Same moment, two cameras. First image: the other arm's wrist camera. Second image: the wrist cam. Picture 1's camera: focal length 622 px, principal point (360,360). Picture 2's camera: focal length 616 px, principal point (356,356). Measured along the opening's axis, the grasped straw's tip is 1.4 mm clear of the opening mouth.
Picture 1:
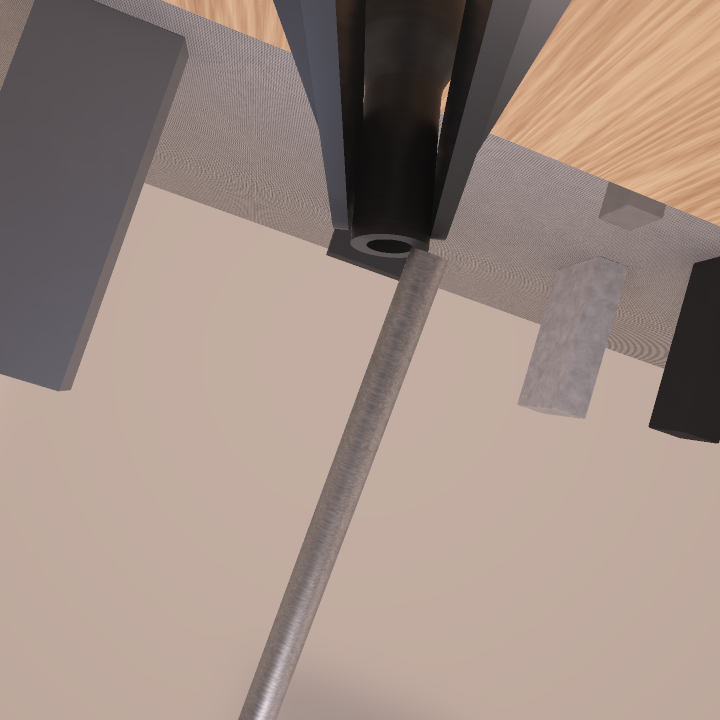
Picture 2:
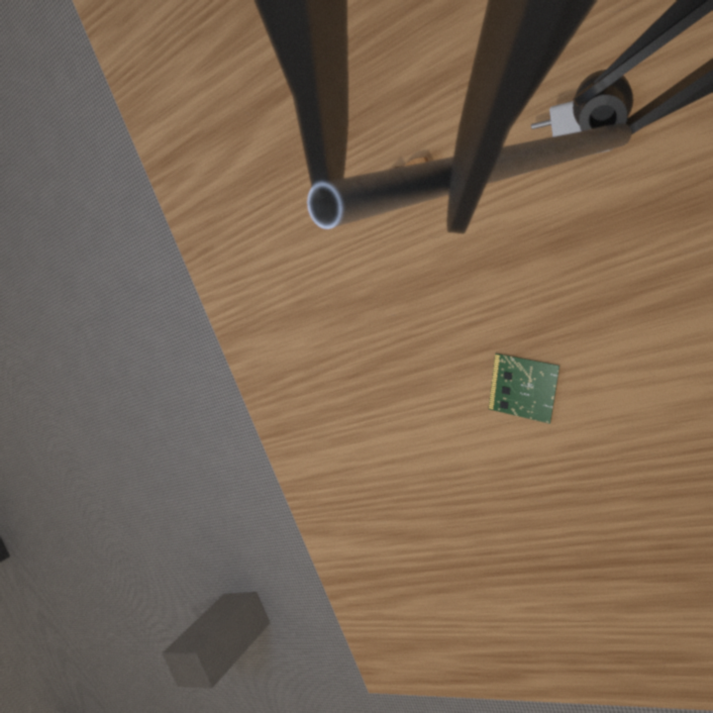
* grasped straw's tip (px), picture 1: (429,254)
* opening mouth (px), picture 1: (389,246)
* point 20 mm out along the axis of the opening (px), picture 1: (380,349)
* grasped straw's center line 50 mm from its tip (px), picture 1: (341,493)
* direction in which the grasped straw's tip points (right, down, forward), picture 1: [0.34, -0.93, -0.13]
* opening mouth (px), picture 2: (602,118)
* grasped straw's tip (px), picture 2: (620,135)
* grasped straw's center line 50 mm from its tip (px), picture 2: (562,148)
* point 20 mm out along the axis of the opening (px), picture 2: (602,128)
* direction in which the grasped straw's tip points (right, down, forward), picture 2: [0.63, -0.33, 0.71]
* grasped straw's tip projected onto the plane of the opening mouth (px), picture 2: (619,134)
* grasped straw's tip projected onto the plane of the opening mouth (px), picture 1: (430,247)

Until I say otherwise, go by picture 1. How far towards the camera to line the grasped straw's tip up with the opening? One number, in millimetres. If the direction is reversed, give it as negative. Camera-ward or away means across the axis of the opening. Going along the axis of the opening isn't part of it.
-2

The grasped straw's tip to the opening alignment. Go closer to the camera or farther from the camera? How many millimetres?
farther, 2 mm

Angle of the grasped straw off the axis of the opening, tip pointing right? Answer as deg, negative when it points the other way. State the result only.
16

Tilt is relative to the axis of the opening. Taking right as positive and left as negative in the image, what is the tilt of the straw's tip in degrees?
16°

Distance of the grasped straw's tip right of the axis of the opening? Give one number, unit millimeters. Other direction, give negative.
8

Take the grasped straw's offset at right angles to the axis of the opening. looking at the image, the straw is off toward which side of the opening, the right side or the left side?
the right side

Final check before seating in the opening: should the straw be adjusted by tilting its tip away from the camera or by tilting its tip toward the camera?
It should be adjusted by tilting its tip 13° away from the camera.

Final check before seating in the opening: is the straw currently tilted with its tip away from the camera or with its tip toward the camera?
It is tilted with its tip 13° toward the camera.

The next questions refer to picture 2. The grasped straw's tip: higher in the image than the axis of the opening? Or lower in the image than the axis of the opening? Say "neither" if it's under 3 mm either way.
lower

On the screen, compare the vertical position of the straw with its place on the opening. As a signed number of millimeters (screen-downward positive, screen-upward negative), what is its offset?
+5 mm
